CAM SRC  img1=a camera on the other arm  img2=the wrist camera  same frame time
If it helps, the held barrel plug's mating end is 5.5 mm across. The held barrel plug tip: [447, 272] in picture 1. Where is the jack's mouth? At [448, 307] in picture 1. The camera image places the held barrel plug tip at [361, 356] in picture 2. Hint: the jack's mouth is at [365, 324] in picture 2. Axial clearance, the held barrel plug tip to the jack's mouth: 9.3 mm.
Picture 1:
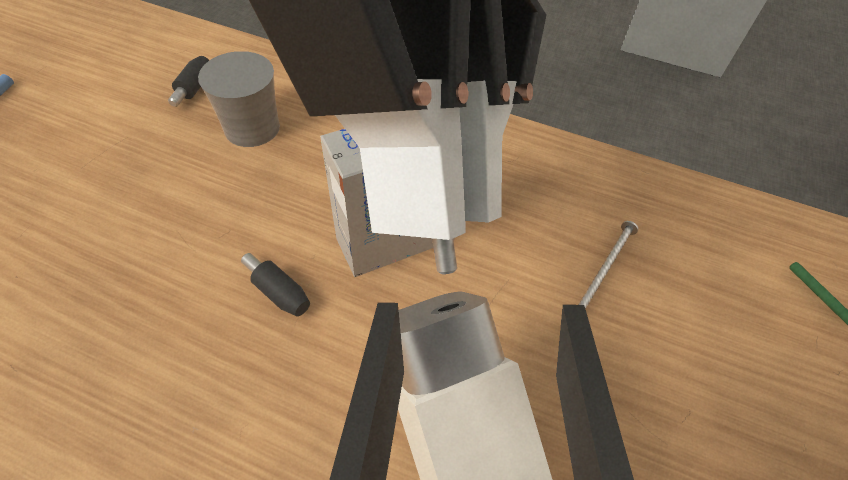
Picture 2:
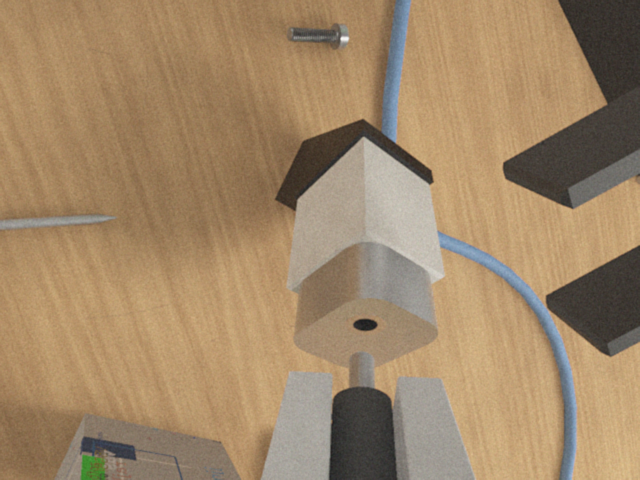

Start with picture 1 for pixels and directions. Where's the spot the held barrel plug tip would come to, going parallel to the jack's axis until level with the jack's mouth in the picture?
[457, 305]
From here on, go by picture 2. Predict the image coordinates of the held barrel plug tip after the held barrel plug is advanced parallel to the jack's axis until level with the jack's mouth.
[361, 319]
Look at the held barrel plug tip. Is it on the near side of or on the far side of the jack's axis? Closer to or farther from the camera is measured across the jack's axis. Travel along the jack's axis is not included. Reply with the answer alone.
Near side
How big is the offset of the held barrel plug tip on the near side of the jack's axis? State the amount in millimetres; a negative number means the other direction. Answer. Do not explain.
2.3
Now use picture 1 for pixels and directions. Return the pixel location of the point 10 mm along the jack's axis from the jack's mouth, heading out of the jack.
[437, 272]
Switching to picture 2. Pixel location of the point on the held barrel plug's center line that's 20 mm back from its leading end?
[362, 448]
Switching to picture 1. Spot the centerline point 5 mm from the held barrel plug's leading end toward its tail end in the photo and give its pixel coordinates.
[444, 254]
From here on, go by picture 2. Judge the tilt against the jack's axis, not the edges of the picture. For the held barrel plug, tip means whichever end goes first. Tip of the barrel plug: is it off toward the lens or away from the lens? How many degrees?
Away from the lens, 10°
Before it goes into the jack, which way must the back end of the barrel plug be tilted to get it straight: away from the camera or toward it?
The back end must be tilted 10° away from the camera.
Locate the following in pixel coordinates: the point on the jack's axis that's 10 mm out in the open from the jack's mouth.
[366, 364]
